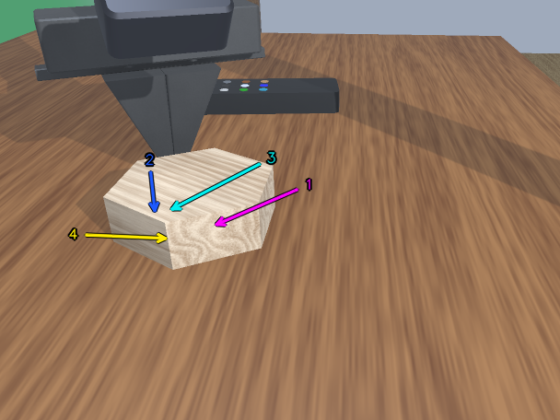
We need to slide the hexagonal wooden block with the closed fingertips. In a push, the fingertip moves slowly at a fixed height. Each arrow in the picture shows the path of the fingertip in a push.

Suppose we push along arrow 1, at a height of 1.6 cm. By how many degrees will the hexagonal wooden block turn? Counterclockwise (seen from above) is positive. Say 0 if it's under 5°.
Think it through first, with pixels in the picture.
The push goes from [296, 189] to [216, 224].
In the picture, it goes mostly left.
The center of mass is at [196, 202]. Projected to the push's height, it's at [195, 197].
The push's line passes below the center of mass.
Pushing left, below the center of mass, turns it clockwise.
Answer: -30
